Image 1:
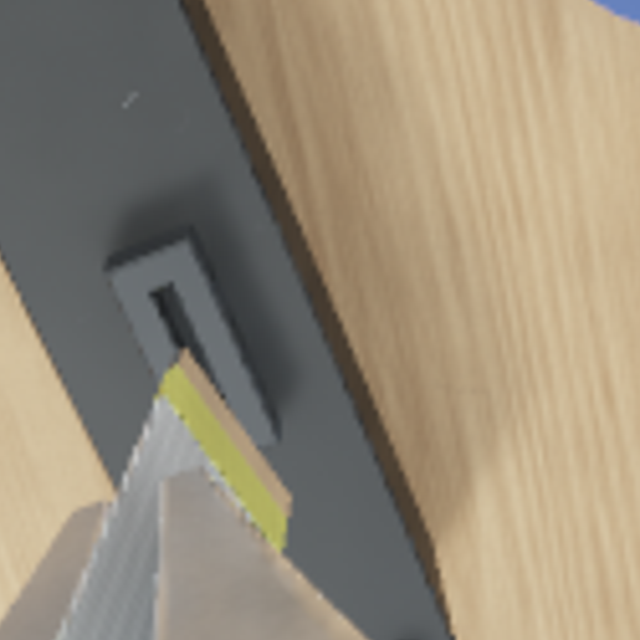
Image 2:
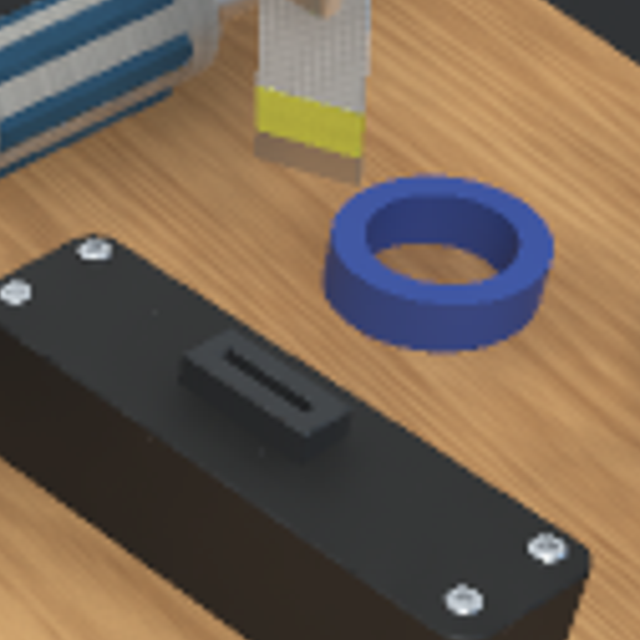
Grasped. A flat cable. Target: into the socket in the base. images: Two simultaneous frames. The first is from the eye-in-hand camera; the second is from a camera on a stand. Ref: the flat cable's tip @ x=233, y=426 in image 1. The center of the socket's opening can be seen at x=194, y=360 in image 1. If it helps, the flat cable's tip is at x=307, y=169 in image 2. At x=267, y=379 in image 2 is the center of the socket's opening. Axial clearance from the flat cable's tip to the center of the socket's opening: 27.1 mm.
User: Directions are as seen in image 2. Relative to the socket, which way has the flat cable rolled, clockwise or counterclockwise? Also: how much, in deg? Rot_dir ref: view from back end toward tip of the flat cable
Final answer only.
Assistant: 11.8° counterclockwise

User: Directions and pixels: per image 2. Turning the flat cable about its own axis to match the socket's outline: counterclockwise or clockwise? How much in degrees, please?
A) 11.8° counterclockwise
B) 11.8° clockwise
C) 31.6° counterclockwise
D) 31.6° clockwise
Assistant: B

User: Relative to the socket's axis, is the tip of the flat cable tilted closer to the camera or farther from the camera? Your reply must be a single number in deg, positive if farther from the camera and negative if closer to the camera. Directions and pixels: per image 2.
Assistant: -0.2

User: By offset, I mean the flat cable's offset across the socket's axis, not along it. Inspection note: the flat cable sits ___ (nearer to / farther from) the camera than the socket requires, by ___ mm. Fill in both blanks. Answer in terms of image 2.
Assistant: Farther from, 7.1 mm

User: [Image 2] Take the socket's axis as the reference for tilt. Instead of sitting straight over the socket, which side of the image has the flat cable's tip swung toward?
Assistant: Right

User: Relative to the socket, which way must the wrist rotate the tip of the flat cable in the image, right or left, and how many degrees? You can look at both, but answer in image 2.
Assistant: Left, 7.1 degrees
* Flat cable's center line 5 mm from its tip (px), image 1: x=226, y=451
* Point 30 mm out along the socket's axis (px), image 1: x=187, y=515
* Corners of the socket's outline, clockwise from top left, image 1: x=151, y=292, x=171, y=285, x=235, y=426, x=216, y=433
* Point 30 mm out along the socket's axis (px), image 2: x=304, y=182
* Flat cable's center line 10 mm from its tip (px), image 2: x=310, y=98
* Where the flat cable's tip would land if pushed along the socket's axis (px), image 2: x=273, y=346
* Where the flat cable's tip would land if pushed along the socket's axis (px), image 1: x=232, y=299

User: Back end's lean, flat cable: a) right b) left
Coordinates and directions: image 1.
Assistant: b

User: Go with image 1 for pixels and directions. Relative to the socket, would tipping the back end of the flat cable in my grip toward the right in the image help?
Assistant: Yes

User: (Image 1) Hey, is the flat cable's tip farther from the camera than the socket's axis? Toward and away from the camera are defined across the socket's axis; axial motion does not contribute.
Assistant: No

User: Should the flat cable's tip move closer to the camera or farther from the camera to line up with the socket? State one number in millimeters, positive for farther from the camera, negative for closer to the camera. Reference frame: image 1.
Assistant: 6.2
